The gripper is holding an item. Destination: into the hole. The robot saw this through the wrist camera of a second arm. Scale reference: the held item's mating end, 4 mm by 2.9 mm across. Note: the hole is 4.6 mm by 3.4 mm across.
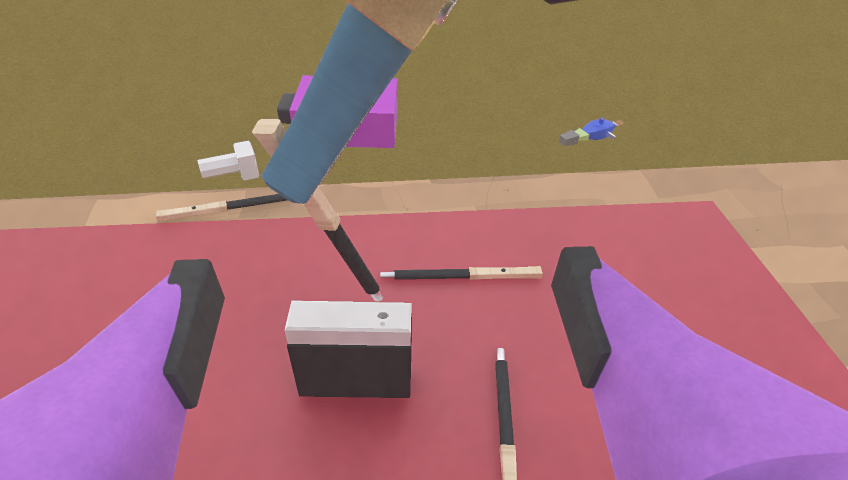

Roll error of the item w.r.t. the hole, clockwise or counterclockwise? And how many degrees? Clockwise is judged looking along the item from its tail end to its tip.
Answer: Can't tell exactly from this view: probably between 41 degrees clockwise and 10 degrees clockwise. I'd look again from closer, or from another side.

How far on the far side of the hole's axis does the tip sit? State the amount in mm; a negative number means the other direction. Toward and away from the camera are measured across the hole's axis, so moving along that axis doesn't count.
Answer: -2.7

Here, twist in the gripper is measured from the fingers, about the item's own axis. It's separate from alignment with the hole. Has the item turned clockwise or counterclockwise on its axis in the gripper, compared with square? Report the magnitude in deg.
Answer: Hard to tell from this view: somewhere between 28 degrees clockwise and 4 degrees counterclockwise. I'd look again from closer, or from another side.

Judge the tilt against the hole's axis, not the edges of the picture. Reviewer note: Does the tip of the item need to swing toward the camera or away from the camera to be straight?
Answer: The tip needs to swing 11° toward the camera.

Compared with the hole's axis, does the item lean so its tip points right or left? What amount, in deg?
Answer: Right, 16 degrees

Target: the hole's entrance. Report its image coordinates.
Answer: (382, 315)

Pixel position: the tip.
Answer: (378, 298)

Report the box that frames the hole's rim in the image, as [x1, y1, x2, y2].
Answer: [377, 312, 388, 318]

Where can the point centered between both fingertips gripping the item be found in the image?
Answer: (293, 179)

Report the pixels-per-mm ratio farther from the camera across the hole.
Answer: 1.9

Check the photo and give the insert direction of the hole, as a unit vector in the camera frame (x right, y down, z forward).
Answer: [-0.03, 0.73, 0.68]

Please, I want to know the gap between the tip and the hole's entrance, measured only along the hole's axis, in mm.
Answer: 14.0 mm

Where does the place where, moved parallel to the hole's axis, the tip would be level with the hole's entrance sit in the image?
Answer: (379, 320)

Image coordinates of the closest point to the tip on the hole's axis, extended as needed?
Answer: (382, 293)
